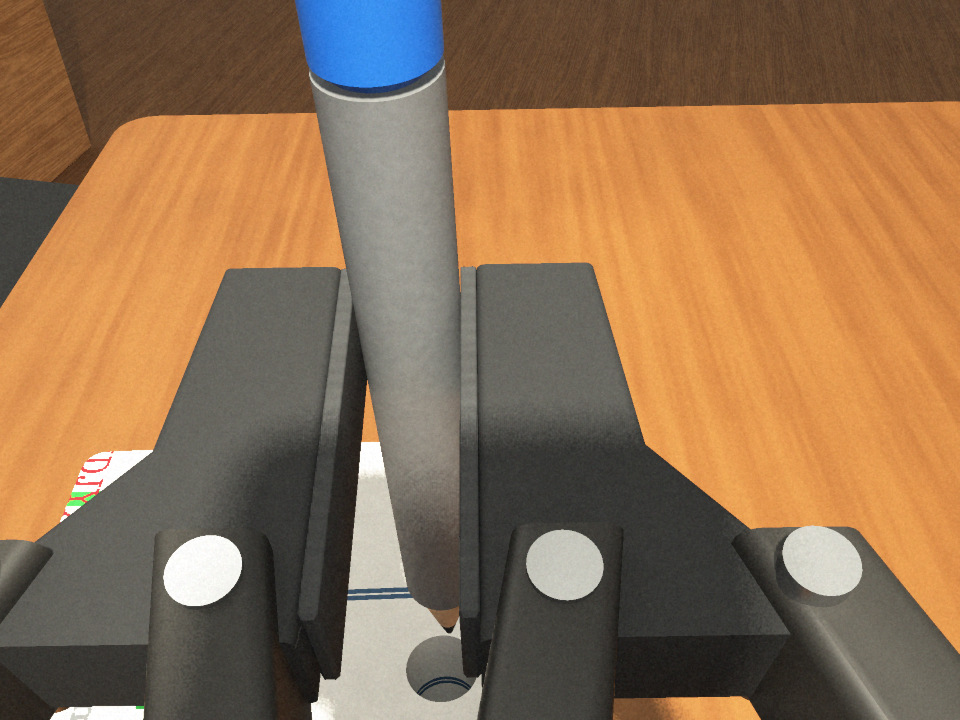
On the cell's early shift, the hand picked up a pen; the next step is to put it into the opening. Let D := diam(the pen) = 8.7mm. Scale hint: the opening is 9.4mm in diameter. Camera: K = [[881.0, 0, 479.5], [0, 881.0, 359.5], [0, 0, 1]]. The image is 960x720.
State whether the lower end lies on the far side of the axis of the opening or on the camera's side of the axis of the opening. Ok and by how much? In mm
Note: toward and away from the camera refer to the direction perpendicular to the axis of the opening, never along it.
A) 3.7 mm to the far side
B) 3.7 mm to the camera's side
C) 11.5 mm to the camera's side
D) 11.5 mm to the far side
A
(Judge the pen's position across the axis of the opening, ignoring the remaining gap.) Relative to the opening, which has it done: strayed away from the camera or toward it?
away
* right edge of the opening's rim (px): (478,664)
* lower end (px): (449,630)
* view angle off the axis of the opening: 30 degrees
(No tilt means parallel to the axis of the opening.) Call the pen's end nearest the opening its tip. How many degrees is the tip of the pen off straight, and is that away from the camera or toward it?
6°, away from the camera
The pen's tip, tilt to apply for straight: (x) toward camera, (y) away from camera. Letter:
x
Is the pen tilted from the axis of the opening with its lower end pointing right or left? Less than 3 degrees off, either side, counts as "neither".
neither
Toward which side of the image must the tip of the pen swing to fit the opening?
Left
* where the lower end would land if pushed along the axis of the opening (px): (450,641)
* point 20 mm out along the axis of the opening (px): (434,577)
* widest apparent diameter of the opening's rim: 72 px
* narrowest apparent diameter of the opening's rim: 66 px
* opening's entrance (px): (442,667)
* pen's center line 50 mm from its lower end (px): (417,381)
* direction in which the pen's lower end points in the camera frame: [0.03, 0.67, 0.74]
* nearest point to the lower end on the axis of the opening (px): (441,657)
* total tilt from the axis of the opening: 6 degrees
